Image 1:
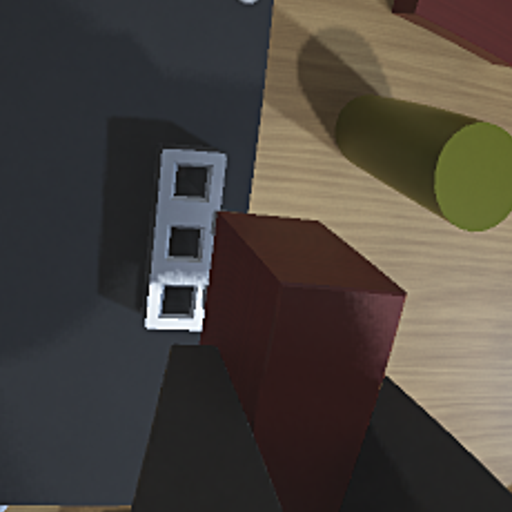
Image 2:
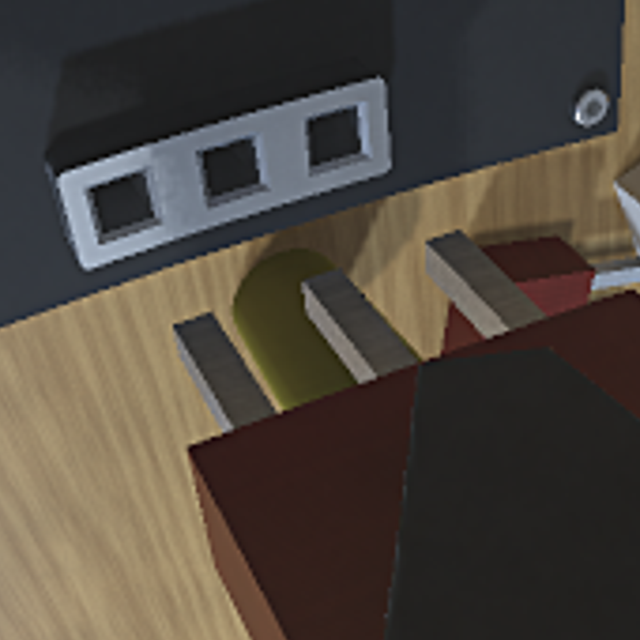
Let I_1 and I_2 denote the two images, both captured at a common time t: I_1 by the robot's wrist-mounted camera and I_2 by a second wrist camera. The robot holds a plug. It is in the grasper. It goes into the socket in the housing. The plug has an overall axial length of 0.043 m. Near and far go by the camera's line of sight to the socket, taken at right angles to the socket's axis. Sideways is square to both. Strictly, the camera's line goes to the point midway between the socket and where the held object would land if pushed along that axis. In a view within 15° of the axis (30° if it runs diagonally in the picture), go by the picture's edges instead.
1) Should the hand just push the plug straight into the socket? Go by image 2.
Yes. It's lined up and straight, so guide it straight in.
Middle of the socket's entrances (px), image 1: [185, 243]
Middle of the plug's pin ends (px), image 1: [213, 295]
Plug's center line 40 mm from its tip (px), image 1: [296, 442]
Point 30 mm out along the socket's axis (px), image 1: [223, 306]
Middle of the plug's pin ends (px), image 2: [323, 290]
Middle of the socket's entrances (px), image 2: [234, 170]
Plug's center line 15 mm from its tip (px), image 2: [402, 391]
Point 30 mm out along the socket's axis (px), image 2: [362, 326]
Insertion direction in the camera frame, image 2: [-0.33, -0.69, 0.64]
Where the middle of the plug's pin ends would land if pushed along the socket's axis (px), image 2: [226, 172]
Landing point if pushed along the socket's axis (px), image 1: [184, 248]
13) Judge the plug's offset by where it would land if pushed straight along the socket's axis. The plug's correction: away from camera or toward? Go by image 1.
Toward the camera.
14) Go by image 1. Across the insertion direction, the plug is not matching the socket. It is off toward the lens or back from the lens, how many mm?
Back from the lens, 1 mm.
